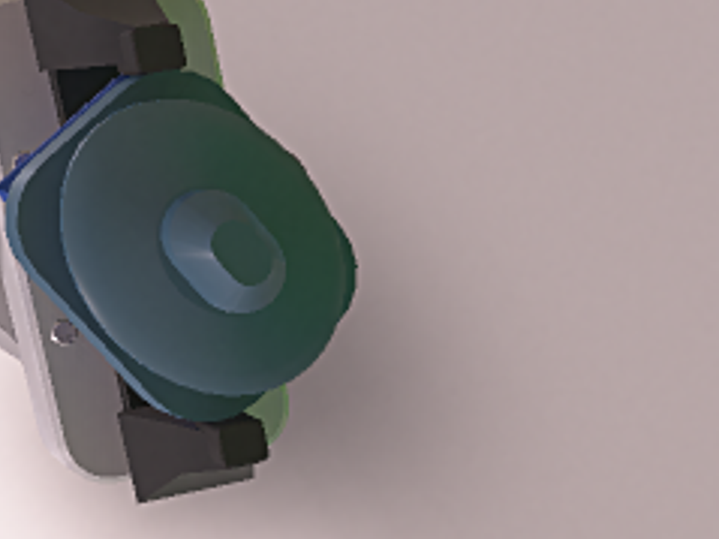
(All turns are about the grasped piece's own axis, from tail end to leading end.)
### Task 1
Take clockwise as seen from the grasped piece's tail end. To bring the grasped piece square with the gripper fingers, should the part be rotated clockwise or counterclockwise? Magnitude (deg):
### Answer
counterclockwise, 30 deg
